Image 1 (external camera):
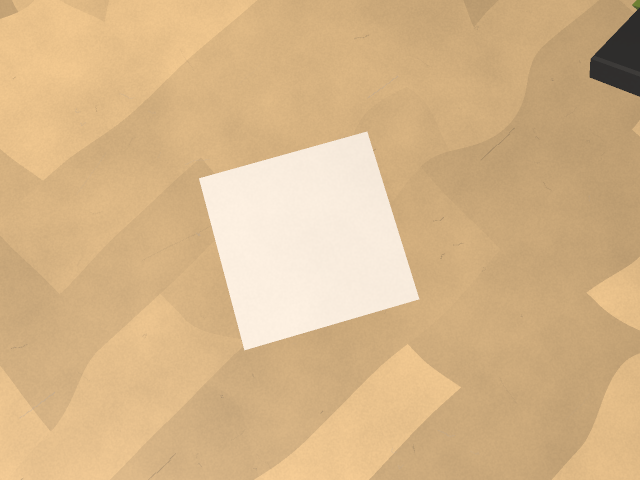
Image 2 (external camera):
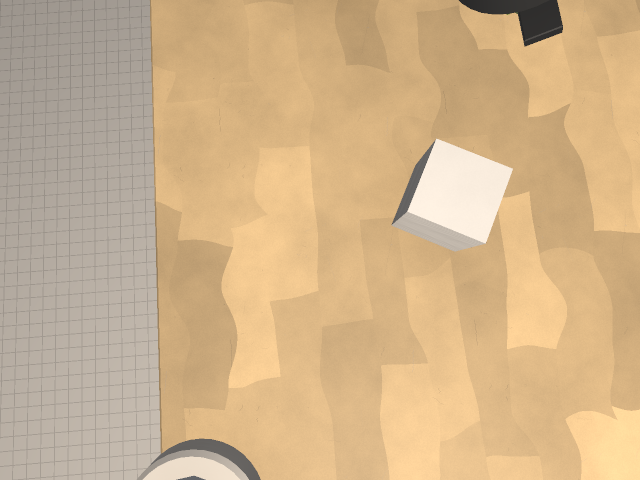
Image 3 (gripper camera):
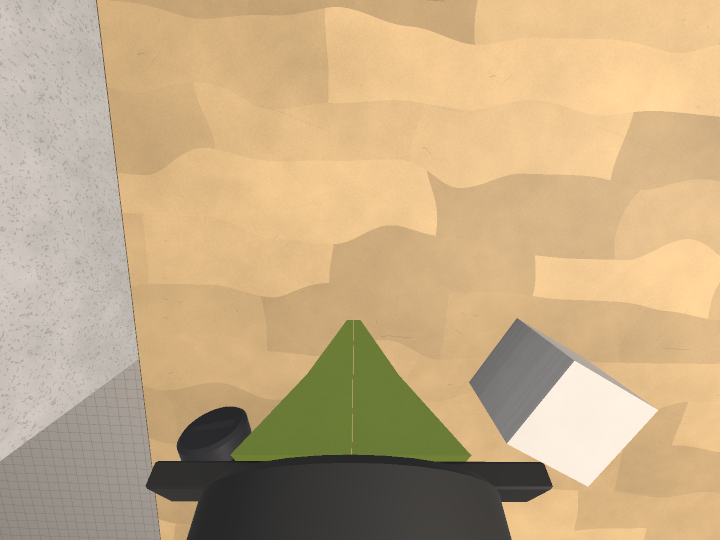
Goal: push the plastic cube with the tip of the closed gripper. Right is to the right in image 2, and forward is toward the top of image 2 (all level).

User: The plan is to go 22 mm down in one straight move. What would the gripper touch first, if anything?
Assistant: Nothing
